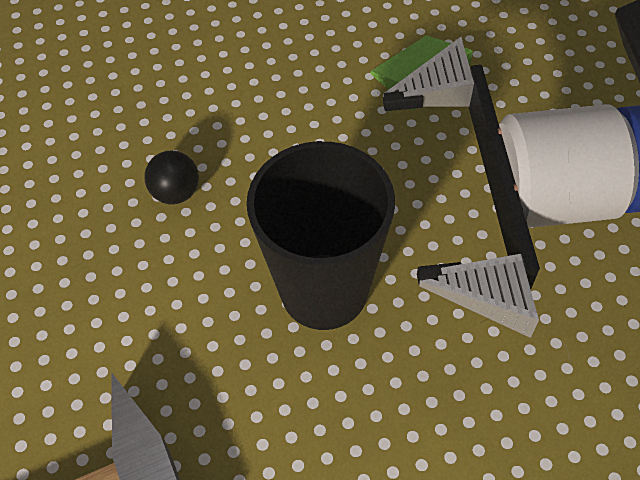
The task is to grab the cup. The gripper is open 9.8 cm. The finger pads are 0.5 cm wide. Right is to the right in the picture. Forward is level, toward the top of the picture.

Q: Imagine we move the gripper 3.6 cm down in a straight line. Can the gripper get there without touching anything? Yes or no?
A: Yes
